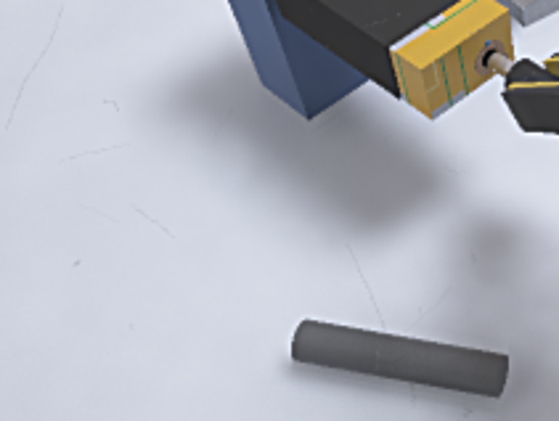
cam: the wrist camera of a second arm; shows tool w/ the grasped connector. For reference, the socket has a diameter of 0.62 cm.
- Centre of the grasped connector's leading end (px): (492, 59)
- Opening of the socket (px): (489, 57)
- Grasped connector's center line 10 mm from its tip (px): (516, 74)
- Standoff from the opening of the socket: 1.2 mm
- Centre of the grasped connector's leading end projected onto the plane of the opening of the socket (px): (489, 57)
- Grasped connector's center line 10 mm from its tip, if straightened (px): (516, 75)
